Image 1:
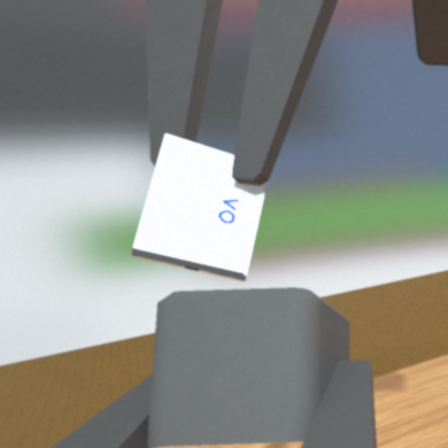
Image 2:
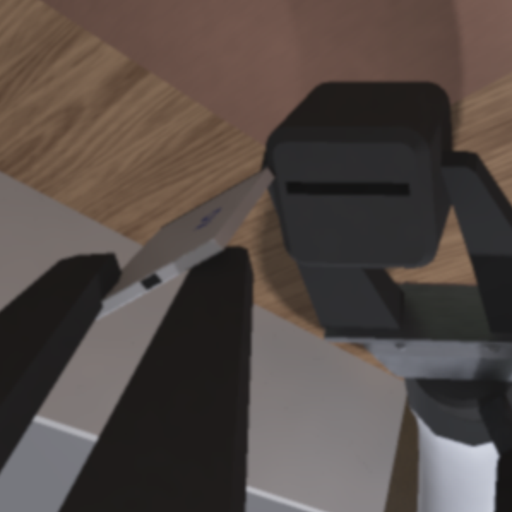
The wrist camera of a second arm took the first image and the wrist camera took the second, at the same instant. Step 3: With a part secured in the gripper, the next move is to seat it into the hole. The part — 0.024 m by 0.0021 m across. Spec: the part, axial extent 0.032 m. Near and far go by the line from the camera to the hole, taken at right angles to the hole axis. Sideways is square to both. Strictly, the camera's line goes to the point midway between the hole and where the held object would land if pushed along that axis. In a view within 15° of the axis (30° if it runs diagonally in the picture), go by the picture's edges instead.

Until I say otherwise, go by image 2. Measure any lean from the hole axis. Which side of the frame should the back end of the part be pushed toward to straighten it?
Left

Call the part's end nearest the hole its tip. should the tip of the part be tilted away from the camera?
no

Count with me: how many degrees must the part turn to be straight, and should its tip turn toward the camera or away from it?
8 degrees, toward the camera.

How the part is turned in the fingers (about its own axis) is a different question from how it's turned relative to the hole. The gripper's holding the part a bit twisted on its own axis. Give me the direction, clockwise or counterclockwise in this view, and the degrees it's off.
Counterclockwise, 27°

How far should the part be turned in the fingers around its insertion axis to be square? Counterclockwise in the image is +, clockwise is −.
-27°

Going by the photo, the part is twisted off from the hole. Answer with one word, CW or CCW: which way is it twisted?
CCW

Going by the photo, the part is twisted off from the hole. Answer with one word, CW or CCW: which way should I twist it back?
CW

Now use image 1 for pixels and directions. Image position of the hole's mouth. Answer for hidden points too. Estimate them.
[271, 308]

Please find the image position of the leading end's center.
[191, 268]

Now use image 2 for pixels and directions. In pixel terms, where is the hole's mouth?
[347, 188]

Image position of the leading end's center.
[219, 200]

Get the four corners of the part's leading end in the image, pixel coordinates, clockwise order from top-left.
[163, 225], [269, 164], [276, 174], [170, 234]

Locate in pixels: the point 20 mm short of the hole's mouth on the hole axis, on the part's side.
[316, 239]

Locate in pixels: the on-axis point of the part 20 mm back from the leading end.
[180, 246]

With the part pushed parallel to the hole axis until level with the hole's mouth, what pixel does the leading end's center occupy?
[242, 175]

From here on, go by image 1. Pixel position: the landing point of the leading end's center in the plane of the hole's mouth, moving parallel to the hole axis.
[188, 313]
